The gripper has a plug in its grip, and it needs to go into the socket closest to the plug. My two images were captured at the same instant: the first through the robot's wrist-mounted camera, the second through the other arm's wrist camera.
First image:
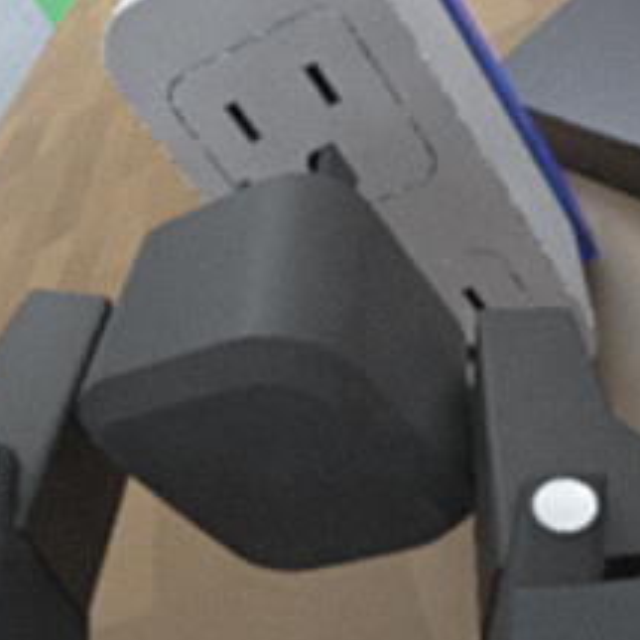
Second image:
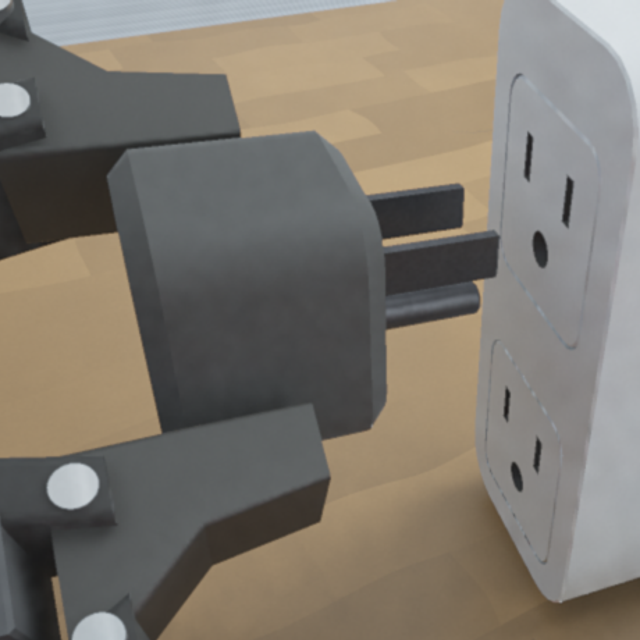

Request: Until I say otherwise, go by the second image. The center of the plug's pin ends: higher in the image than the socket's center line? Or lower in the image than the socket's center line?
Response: Lower
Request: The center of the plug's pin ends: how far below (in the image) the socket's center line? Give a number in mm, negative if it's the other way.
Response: +5.1
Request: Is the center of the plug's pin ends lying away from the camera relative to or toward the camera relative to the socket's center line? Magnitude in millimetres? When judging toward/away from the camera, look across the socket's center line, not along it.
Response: Away, 3.5 mm
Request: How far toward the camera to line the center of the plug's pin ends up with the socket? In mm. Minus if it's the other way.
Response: +3.5
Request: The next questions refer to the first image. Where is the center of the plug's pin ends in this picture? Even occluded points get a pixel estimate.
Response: [319, 206]
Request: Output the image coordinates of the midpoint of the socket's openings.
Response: [302, 132]
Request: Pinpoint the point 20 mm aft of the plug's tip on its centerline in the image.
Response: [303, 316]
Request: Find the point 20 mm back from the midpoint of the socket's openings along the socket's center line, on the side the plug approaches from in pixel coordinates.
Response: [283, 226]
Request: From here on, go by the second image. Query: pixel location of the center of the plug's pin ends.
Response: [478, 261]
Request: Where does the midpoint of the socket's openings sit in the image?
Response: [543, 212]
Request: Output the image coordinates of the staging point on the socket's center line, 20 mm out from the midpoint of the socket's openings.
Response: [402, 233]
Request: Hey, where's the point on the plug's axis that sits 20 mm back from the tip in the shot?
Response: [332, 284]
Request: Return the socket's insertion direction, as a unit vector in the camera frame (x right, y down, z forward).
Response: [0.91, -0.19, 0.36]
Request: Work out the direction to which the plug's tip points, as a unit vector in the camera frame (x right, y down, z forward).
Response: [0.91, -0.19, 0.36]
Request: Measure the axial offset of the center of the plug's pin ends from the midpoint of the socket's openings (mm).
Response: 9.2 mm
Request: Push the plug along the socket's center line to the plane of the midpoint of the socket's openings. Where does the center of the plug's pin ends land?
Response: [539, 250]
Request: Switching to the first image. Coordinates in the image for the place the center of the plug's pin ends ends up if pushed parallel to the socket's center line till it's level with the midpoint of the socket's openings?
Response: [325, 165]
